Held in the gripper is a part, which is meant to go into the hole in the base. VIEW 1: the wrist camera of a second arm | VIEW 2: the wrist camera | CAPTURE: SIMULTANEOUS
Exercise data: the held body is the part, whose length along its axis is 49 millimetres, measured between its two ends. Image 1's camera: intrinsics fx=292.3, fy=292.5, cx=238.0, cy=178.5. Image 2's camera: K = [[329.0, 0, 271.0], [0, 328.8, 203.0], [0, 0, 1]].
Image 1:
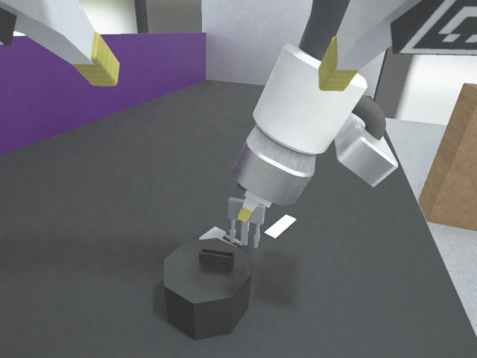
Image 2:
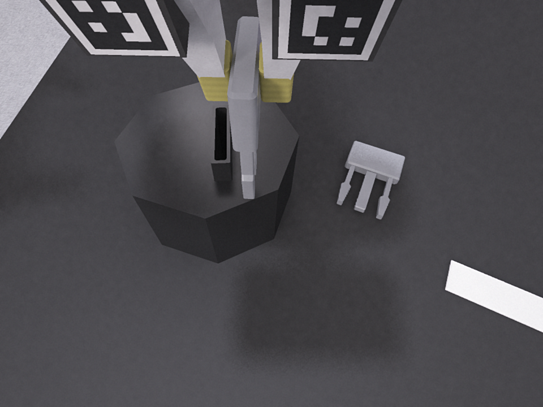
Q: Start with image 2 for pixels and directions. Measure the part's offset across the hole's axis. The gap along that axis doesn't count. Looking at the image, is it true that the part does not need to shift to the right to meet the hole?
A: Yes

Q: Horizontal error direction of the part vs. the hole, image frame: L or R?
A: R

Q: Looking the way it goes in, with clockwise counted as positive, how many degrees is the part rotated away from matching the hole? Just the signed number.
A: +6

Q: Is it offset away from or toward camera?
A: Toward

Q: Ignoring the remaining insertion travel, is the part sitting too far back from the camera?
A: No.
